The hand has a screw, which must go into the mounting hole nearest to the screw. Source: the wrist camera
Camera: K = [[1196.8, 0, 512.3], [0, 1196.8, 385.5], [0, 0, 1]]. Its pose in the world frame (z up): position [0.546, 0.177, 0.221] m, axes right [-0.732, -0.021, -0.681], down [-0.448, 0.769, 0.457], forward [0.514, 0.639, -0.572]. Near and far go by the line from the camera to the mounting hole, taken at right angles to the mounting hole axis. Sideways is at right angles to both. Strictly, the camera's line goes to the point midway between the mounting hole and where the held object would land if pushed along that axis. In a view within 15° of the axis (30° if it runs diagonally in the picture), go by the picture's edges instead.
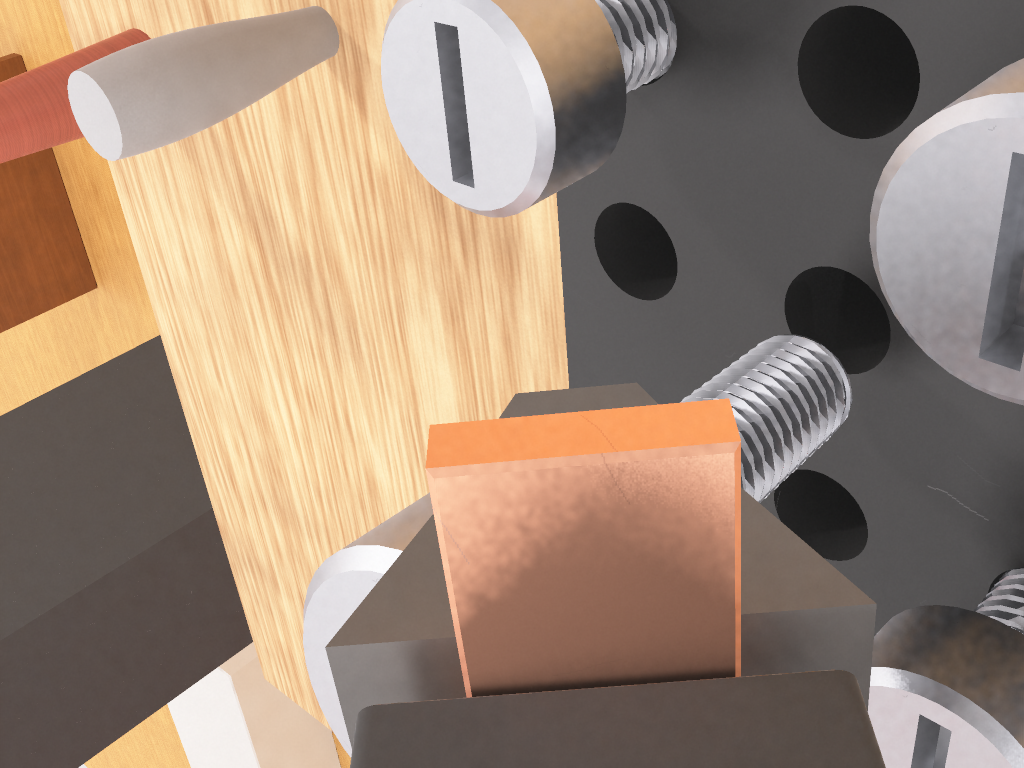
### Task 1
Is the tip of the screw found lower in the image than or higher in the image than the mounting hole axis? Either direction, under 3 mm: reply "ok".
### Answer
lower
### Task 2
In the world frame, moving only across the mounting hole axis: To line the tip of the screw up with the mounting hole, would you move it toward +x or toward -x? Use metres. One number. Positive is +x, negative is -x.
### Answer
0.0018
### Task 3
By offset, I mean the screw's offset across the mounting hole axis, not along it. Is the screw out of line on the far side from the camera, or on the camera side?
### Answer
On the far side from the camera, 4.6 mm.
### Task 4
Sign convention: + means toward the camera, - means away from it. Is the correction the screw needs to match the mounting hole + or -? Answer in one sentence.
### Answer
The correction is +.
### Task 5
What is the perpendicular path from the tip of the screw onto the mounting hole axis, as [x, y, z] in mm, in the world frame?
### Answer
[1.8, -6.3, 0.0]
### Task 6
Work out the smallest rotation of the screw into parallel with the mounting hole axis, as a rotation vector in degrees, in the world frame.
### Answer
[-10, 5, 0]
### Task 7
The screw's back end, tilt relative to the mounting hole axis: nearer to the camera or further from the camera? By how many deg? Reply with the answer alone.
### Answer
nearer, 11 deg
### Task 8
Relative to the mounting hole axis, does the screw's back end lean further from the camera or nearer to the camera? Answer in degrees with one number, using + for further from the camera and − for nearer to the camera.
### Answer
-11
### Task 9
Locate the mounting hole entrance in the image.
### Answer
(835, 321)
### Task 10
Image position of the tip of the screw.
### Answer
(799, 386)
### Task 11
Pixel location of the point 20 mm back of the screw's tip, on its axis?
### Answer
(744, 431)
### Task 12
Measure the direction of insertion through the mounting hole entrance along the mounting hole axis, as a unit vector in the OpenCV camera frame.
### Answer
[0.68, -0.46, 0.57]
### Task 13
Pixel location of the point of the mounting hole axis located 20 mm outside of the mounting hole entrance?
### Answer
(771, 372)
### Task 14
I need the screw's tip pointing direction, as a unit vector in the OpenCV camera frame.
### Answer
[0.60, -0.36, 0.71]
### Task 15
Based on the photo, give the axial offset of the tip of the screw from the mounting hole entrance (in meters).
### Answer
0.0125 m
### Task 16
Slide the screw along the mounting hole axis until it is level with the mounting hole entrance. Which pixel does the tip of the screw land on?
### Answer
(837, 353)
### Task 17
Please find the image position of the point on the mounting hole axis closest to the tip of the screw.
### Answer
(796, 352)
